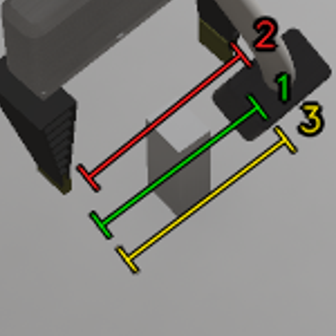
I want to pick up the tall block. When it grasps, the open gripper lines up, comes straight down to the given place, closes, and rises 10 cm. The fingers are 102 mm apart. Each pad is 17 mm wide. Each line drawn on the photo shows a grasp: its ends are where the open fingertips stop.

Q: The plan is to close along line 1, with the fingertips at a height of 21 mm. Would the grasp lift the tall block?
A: Yes.
